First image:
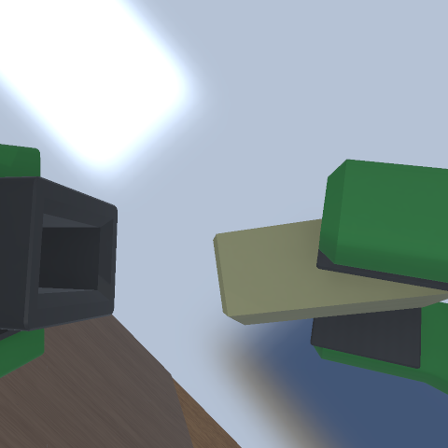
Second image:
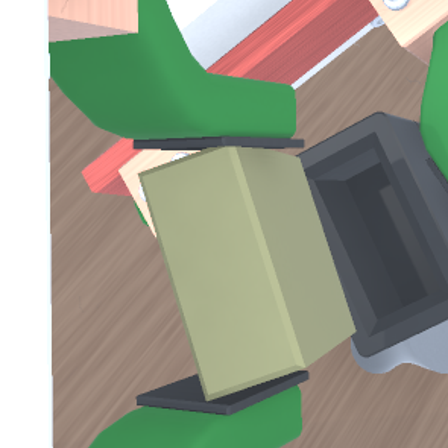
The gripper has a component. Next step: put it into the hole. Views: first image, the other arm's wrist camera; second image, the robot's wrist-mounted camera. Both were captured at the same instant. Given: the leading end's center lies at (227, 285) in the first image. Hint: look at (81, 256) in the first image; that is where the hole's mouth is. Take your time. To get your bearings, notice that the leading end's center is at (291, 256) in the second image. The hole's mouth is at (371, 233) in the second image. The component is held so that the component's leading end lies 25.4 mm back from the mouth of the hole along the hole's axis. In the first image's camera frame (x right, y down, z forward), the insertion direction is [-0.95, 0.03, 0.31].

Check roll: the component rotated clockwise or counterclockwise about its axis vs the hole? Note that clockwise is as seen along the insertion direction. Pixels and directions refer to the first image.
Clockwise
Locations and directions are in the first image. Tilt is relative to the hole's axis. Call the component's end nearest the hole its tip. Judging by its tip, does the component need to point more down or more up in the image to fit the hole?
up
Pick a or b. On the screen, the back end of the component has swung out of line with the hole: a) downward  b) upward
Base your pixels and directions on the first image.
b
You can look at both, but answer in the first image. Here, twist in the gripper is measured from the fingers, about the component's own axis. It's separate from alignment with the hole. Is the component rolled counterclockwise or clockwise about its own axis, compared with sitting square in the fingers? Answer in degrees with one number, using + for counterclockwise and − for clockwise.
18
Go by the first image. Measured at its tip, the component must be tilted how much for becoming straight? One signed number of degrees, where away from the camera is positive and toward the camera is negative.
+2°
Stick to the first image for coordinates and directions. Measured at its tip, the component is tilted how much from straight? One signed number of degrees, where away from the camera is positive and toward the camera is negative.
-2°
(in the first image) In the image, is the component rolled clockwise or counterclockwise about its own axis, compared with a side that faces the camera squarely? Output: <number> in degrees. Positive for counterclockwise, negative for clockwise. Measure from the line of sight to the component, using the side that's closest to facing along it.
-7
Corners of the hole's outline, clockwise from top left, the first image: (49, 211), (109, 227), (107, 290), (44, 294)
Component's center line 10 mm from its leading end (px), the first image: (292, 277)
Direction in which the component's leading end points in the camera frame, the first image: [-0.96, 0.17, 0.24]
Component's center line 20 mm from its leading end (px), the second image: (247, 263)
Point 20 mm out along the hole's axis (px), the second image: (328, 240)
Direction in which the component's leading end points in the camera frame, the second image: [0.10, 0.09, 0.99]
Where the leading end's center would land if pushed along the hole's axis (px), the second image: (352, 244)
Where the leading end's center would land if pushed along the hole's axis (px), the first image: (80, 279)
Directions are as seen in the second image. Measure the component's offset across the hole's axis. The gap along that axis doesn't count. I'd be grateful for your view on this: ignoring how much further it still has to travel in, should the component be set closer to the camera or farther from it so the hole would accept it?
closer
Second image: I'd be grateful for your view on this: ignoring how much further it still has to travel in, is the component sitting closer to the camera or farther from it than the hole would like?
farther
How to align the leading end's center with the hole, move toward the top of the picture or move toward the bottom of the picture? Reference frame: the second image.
Up
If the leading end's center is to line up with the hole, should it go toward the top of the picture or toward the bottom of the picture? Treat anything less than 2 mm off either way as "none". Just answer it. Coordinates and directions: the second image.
none
